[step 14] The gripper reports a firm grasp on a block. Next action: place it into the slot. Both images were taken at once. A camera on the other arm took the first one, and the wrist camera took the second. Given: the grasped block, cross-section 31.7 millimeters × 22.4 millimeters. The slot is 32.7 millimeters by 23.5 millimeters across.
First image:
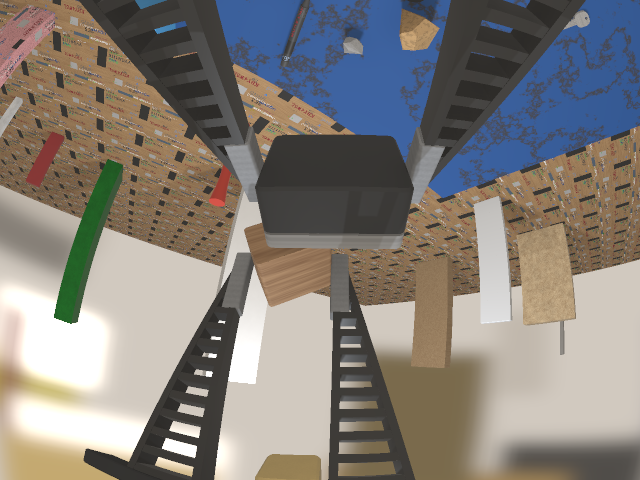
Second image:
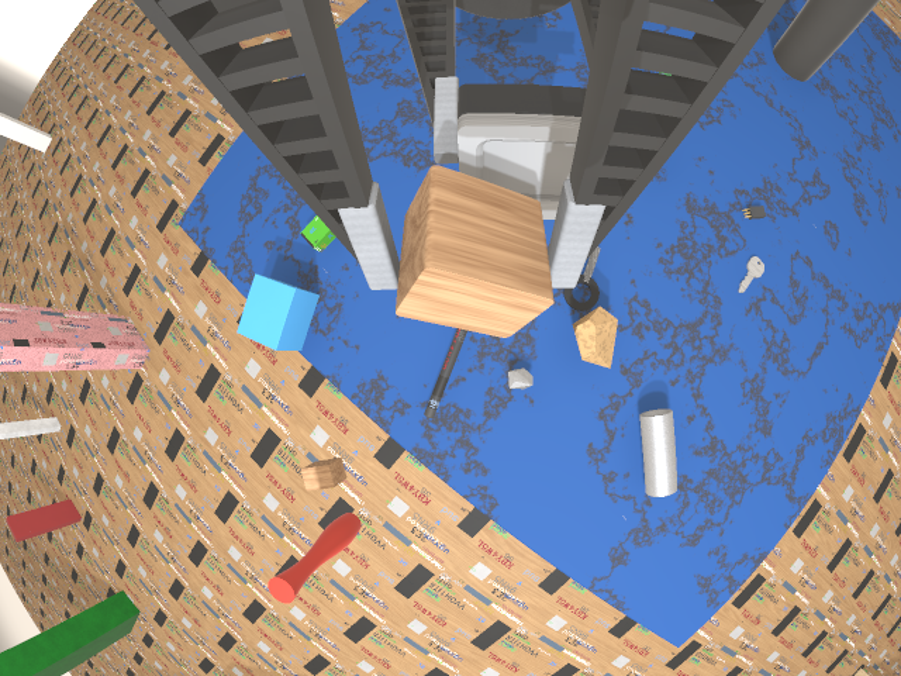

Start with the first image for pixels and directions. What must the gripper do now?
Roll the block 26° counterclockwise, as seen from its rear end. Move the block 19.5 mm right and 3.3 mm closer to the camera. Then slide it straight in.
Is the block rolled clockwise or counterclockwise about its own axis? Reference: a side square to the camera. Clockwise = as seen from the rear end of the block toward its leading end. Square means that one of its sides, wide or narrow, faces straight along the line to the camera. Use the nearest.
clockwise
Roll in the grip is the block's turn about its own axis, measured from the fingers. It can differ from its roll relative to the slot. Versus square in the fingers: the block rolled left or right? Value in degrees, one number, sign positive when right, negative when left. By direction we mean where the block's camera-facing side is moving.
+26
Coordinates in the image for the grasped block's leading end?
x=286, y=233
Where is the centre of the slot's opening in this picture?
x=334, y=212
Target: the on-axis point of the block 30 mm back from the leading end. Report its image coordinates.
x=293, y=277
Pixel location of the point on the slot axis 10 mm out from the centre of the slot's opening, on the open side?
x=334, y=232
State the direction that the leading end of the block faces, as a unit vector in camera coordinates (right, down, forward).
[-0.03, -0.70, -0.71]
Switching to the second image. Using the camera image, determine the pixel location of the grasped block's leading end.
x=471, y=209
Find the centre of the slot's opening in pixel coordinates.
x=539, y=177
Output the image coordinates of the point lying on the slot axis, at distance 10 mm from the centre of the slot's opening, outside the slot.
x=543, y=201
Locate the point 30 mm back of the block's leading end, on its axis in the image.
x=473, y=304
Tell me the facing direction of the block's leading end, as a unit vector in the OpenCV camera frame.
[0.02, -0.91, 0.42]
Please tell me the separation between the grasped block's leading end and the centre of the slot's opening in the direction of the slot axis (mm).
12.1 mm
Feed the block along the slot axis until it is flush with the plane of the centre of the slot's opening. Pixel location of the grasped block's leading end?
x=471, y=179
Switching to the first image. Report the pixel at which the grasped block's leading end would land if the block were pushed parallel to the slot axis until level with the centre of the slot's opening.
x=282, y=210
